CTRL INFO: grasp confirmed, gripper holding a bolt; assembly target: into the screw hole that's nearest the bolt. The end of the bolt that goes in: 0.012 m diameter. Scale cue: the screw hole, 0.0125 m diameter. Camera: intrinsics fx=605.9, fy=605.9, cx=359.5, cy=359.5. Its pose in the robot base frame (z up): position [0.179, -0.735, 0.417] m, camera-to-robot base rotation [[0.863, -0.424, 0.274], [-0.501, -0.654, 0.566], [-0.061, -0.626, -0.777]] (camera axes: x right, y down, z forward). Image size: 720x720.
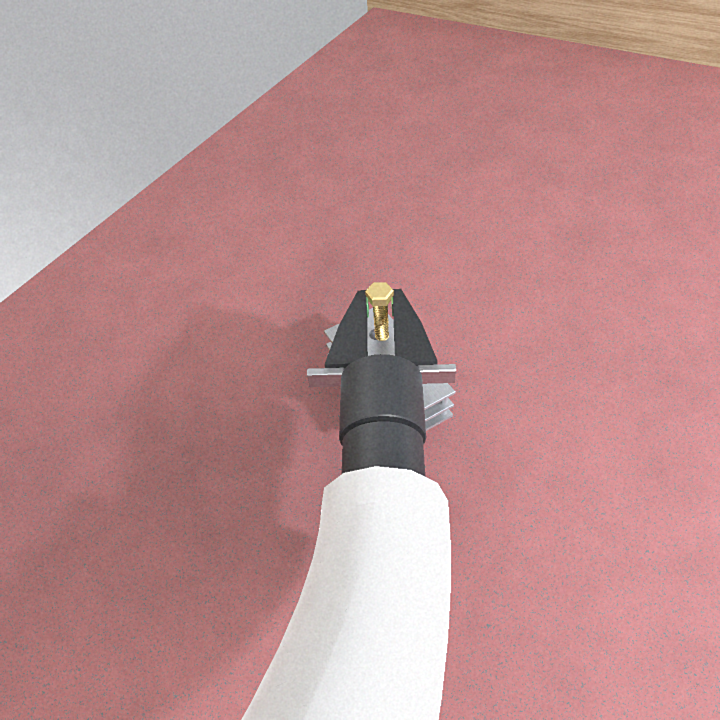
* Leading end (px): [381, 336]
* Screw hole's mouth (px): [376, 334]
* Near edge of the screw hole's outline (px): [376, 339]
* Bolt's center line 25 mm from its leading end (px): [380, 315]
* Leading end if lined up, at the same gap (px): [376, 334]
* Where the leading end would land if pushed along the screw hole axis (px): [381, 336]

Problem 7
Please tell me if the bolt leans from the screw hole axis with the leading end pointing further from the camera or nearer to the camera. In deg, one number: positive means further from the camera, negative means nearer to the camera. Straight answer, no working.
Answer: -1

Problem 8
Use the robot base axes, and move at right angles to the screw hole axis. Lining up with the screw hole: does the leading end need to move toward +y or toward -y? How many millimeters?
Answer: 4 mm +y

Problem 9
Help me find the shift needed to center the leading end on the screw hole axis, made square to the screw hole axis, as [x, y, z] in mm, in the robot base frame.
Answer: [-2.8, 4.4, 0.0]

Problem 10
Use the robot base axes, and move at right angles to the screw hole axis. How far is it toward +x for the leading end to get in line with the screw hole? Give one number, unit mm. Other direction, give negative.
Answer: -3

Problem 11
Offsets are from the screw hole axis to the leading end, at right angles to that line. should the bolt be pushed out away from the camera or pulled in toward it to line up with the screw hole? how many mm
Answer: pushed out away from the camera, 2 mm
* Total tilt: 1°
